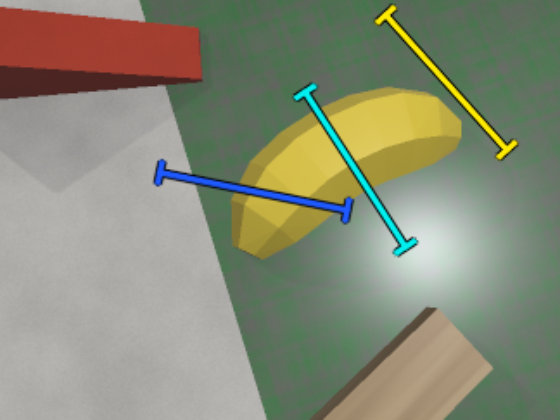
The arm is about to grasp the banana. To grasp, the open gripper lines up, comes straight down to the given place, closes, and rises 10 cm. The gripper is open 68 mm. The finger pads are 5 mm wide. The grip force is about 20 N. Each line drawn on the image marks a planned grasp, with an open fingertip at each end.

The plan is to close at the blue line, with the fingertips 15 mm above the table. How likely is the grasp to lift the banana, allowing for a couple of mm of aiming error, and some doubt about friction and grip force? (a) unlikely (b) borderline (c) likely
a
